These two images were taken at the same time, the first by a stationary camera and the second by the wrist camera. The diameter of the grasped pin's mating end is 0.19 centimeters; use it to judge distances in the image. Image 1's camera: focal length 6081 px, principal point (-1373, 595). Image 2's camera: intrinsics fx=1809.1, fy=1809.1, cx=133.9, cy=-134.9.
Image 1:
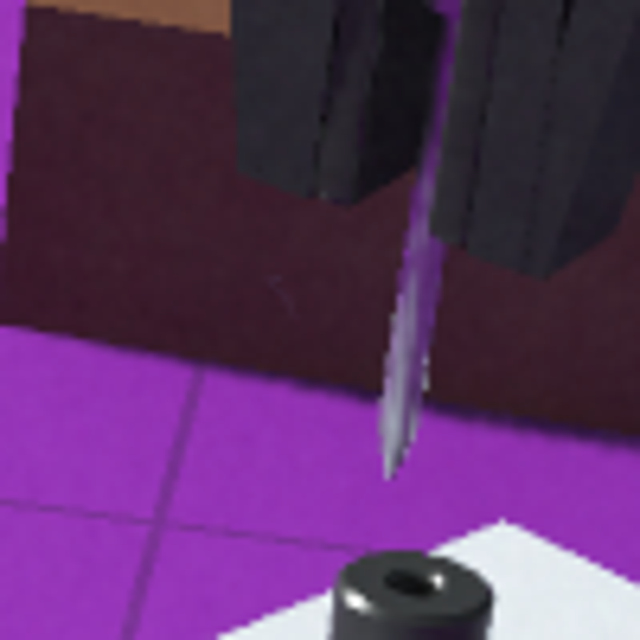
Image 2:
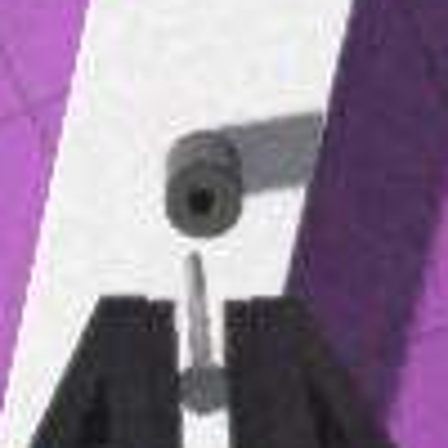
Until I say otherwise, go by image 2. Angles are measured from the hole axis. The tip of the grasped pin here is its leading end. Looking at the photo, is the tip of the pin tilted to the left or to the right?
To the left.
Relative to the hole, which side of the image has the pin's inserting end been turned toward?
Left
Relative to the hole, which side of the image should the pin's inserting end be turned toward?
Right
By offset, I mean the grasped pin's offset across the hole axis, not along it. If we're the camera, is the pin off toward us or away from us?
away from us
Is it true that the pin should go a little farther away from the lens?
No
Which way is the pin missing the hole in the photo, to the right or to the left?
It's missing it to the left.
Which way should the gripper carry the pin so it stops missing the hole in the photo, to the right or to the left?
It should carry it to the right.
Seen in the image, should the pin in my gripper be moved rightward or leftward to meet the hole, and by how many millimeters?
Rightward, 1 mm
